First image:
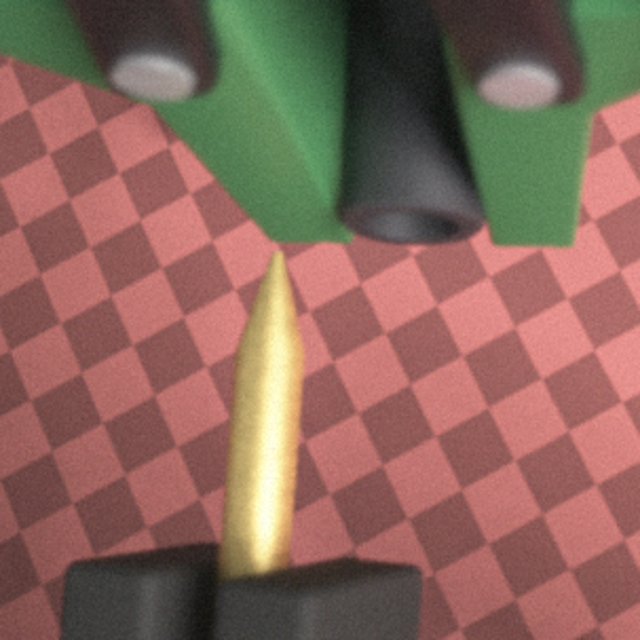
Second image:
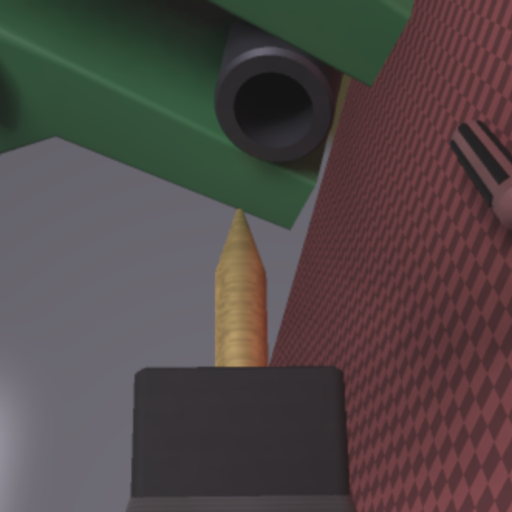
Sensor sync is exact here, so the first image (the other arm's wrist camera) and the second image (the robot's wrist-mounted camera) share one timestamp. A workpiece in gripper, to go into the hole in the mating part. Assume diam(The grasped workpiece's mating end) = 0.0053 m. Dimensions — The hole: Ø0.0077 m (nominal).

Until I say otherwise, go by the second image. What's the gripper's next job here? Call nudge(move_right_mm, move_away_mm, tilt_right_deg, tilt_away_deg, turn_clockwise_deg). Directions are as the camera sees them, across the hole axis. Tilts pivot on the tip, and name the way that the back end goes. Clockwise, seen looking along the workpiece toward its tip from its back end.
nudge(1.3, -10.8, -10, -6, 0)
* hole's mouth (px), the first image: (412, 227)
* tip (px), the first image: (277, 252)
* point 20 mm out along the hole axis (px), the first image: (404, 475)
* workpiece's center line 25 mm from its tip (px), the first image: (253, 565)
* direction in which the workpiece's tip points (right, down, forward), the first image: [0.06, -1.00, 0.05]
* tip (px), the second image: (239, 211)
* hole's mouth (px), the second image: (273, 111)
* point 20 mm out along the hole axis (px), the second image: (242, 270)
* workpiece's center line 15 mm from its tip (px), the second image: (241, 335)
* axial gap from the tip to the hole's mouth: 1.9 mm
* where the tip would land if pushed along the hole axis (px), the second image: (242, 199)
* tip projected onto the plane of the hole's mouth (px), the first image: (278, 229)
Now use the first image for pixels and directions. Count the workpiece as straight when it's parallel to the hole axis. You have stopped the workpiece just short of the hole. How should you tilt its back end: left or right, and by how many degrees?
Right, 1.6°
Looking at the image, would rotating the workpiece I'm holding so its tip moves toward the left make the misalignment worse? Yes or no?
No
